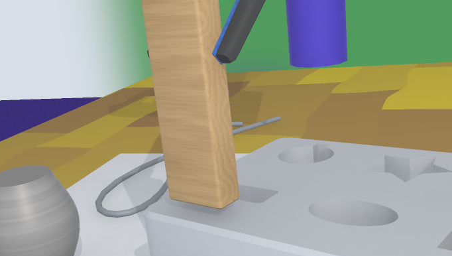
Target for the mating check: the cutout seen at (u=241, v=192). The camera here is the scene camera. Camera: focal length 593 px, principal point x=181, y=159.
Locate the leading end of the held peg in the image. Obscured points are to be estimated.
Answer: x=204, y=199
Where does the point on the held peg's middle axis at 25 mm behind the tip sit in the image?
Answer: x=195, y=133
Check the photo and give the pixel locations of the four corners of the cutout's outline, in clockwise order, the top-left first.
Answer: x=204, y=193, x=225, y=182, x=280, y=191, x=260, y=203
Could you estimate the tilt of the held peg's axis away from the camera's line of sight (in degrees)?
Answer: 69
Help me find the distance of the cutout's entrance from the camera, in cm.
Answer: 23.0 cm
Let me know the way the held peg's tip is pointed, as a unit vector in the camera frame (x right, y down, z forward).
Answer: [0.13, 0.95, 0.30]
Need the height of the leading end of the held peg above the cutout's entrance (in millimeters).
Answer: 4.4
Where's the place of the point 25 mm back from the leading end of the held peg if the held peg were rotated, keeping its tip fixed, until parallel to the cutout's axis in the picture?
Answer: x=195, y=133
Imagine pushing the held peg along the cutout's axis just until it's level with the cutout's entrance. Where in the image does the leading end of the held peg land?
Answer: x=205, y=210
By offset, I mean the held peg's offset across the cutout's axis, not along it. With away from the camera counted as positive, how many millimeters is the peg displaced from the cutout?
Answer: -13.9 mm
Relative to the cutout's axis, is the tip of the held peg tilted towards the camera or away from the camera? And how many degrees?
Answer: 0°
